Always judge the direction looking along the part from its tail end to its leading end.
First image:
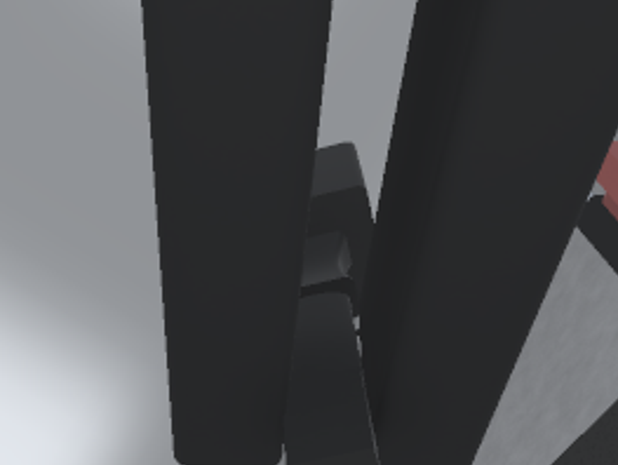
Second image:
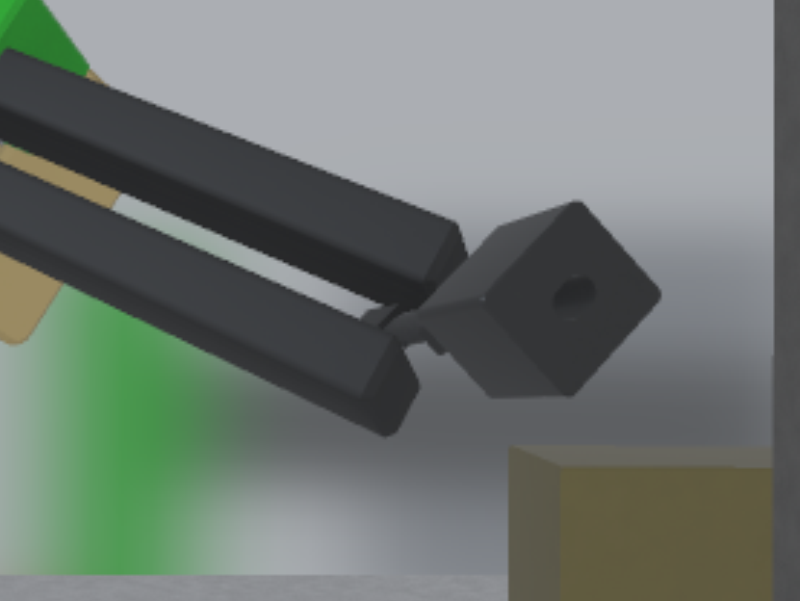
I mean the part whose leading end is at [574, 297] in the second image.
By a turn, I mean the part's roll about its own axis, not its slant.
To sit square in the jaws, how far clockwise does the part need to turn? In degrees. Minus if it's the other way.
16
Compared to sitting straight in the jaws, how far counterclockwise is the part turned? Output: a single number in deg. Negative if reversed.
16
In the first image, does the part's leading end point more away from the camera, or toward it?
Away
